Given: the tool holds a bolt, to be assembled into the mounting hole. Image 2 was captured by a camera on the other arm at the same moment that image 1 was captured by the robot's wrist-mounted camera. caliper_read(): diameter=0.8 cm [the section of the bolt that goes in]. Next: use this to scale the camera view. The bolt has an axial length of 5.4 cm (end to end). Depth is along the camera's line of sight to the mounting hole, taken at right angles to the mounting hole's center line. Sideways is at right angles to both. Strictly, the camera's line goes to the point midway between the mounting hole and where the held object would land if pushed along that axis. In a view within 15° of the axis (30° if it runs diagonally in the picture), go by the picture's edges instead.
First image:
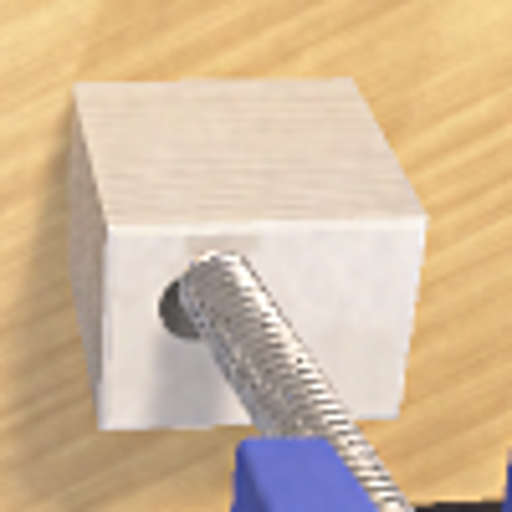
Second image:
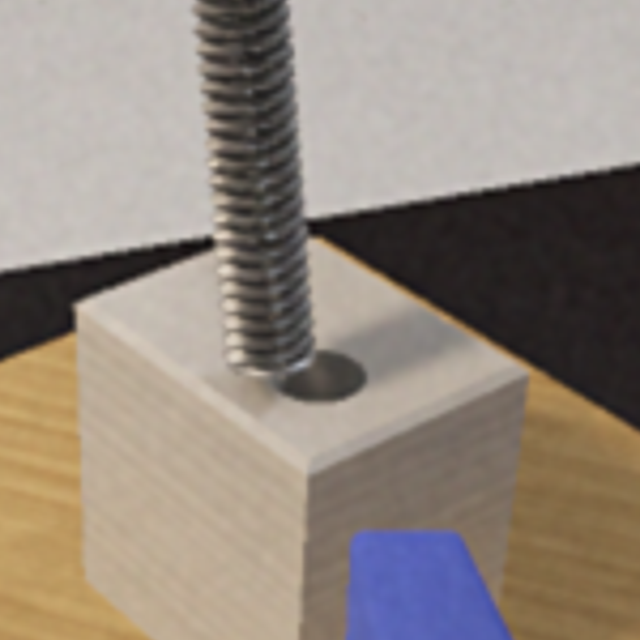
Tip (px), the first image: x=213, y=281
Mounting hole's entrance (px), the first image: x=199, y=306
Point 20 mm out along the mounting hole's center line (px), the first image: x=233, y=422
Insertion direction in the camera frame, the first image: [0.00, -0.59, 0.81]
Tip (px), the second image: x=270, y=360
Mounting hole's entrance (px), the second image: x=317, y=376
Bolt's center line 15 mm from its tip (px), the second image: x=256, y=193
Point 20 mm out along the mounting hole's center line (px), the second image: x=328, y=169
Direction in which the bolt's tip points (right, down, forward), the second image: [0.12, 0.88, 0.47]
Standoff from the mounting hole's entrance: 3.3 mm
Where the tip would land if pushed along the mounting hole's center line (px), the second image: x=269, y=392
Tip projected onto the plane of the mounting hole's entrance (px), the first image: x=207, y=264
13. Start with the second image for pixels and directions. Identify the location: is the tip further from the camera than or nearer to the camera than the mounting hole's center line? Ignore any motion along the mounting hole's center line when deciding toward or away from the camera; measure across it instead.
Nearer
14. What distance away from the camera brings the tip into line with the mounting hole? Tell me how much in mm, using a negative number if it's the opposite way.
2.9
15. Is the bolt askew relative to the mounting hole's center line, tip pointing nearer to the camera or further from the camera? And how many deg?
8° nearer
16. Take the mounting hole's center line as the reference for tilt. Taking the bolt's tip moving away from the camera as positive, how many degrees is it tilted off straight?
-8°
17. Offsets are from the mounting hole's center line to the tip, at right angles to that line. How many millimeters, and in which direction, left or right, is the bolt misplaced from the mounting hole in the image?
4.1 mm, left
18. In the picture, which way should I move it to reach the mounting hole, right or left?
right
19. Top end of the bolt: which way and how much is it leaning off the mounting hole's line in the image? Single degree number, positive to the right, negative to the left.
-6°
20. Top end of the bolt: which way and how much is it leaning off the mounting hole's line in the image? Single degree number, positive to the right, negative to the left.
-6°
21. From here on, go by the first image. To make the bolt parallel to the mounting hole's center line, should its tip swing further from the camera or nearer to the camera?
Further
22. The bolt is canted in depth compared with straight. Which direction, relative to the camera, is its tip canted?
Toward the camera
